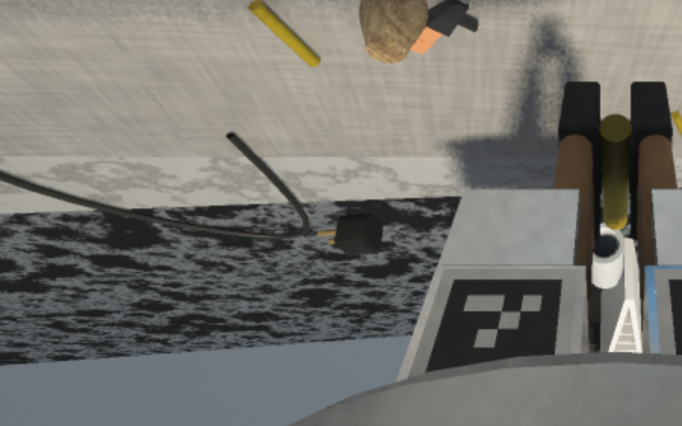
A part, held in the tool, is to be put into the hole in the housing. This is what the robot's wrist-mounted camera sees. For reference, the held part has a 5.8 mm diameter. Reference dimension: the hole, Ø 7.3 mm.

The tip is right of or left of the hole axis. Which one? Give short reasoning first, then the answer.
Tip at (615, 218), hole at (604, 243)
Gap along the axis ≈ 15.8 mm
Pushed straight in, it lands at (615, 240)
Its miss has a component of 11.3 px right
Scale that way ≈ 3.76 px/mm
Offset = 11.3 / 3.76 = 3.0 mm
So: Right
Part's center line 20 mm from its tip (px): (615, 183)
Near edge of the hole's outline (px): (604, 256)
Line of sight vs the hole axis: 19 degrees
